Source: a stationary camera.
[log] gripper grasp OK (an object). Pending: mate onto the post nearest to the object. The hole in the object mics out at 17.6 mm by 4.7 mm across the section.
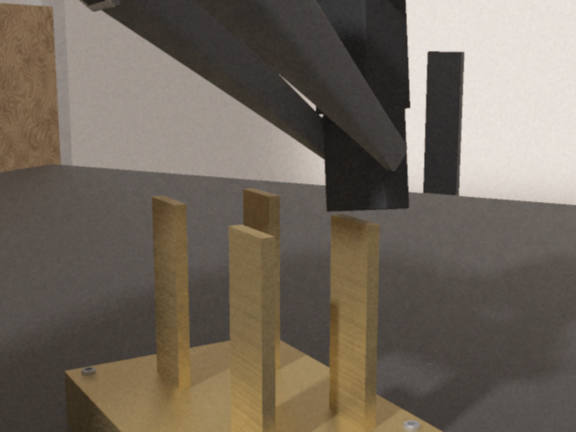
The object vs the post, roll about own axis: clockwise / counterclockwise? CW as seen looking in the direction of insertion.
counterclockwise
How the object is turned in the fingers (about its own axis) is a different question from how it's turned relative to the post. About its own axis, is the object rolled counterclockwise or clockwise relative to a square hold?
counterclockwise
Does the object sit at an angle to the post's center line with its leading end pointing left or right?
right
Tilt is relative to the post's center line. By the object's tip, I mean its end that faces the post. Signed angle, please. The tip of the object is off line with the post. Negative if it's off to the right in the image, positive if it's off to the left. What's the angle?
-3°
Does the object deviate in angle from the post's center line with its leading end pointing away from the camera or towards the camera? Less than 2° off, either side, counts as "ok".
towards
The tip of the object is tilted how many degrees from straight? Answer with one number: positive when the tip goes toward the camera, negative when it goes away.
+10°
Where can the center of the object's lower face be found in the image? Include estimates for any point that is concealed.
(367, 210)
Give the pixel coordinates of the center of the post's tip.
(354, 219)
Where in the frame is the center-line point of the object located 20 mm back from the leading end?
(363, 128)
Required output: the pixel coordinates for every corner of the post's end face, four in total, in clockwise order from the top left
(331, 215), (342, 213), (379, 224), (367, 225)
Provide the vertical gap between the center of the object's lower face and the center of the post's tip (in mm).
2
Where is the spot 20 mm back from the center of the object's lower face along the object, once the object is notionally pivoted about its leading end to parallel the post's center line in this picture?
(368, 128)
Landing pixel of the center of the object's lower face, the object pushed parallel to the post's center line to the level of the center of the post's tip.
(366, 219)
